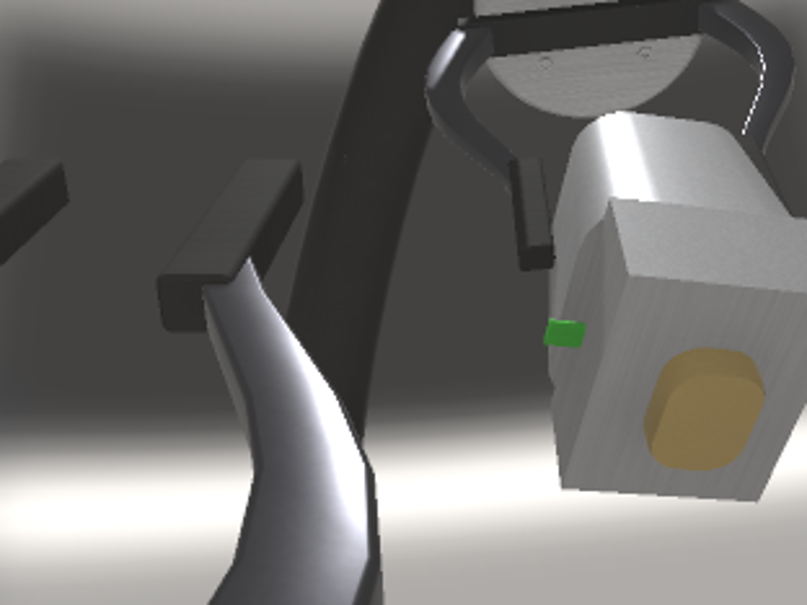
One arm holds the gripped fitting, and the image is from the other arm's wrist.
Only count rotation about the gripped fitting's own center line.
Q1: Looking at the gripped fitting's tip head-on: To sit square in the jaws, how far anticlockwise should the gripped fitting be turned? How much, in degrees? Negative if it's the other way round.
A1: 16
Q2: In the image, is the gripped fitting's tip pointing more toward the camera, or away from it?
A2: toward
